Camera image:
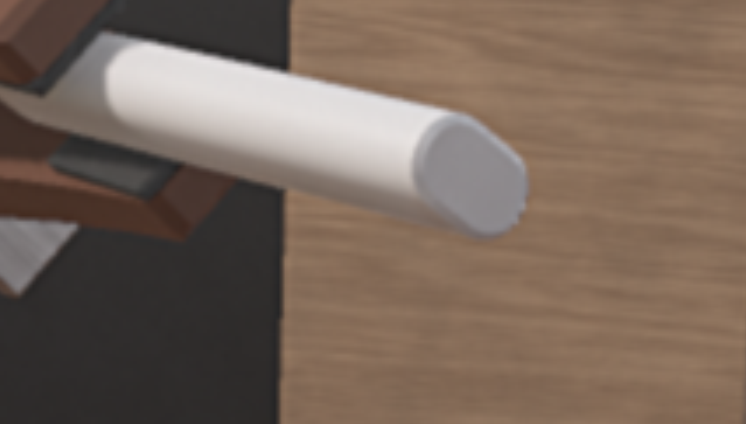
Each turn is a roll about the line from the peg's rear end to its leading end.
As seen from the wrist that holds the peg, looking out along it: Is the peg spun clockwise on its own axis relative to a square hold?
Yes
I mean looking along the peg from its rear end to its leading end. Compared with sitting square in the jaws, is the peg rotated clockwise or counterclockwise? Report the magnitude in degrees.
Clockwise, 8 degrees
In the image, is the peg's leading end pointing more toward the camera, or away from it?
Toward
